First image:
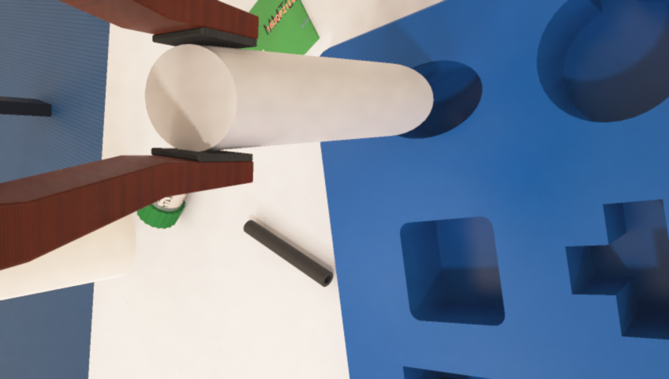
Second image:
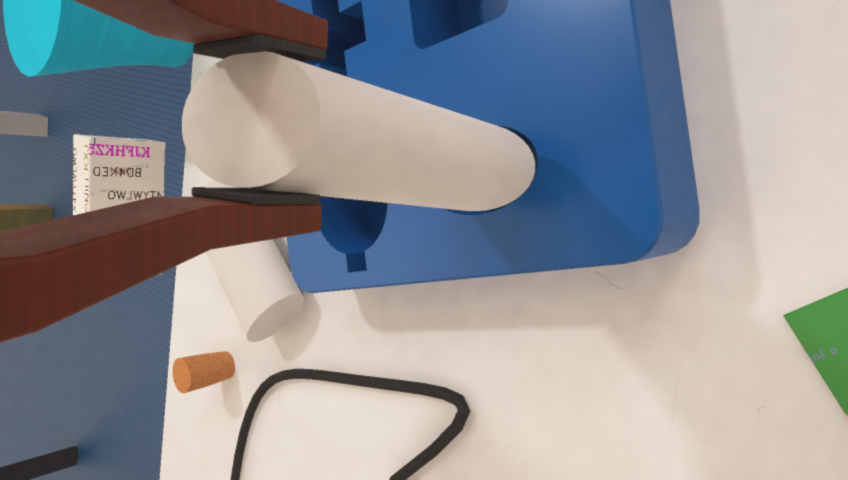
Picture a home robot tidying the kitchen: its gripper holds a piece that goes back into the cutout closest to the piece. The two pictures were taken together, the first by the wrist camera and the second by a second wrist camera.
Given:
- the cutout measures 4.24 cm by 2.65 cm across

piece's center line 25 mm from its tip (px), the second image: (414, 155)
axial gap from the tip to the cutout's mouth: 15 mm
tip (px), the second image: (469, 166)
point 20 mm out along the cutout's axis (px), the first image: (395, 95)
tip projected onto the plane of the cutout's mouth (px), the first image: (406, 103)
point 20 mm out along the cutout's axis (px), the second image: (436, 169)

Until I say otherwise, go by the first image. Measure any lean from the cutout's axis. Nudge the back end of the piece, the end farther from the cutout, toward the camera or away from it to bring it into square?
Toward the camera
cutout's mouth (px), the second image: (477, 171)
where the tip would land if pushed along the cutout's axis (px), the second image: (500, 168)

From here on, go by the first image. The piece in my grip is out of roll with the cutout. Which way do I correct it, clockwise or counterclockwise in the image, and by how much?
Counterclockwise, by 14°.

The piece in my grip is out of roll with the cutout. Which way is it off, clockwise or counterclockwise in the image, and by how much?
Clockwise, by 14°.
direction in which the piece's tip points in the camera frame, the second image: [0.61, 0.02, 0.80]

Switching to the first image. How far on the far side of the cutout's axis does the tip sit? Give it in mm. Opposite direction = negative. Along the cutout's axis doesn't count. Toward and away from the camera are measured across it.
8
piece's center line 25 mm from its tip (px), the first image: (332, 99)

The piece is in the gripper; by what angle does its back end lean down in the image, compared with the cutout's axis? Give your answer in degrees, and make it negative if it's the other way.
5

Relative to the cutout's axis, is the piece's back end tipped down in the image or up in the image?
down

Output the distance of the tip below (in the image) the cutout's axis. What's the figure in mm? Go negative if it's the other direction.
2

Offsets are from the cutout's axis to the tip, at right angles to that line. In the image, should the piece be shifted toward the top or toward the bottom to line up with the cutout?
Toward the top
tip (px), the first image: (382, 100)
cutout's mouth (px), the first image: (426, 100)
